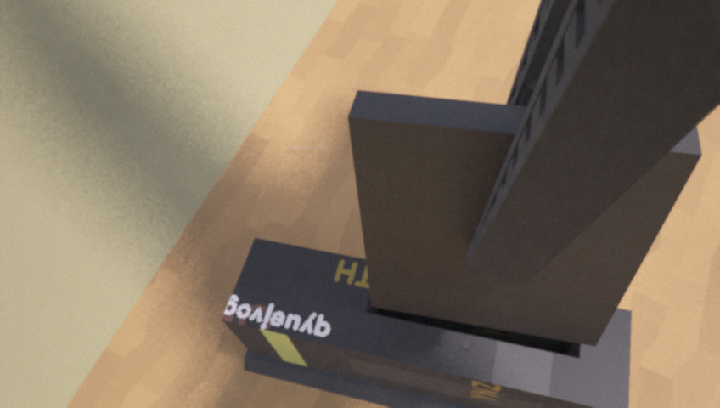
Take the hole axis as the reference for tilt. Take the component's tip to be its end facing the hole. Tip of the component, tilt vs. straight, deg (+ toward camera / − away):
7°
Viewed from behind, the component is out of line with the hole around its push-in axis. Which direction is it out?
Counterclockwise
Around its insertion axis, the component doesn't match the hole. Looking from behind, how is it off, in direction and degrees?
Counter-clockwise by 2°
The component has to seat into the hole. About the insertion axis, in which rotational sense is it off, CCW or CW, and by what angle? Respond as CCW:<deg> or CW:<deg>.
CCW:2
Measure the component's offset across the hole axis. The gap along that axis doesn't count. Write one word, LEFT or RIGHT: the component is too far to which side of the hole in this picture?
RIGHT
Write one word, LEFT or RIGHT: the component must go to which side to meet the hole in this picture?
LEFT
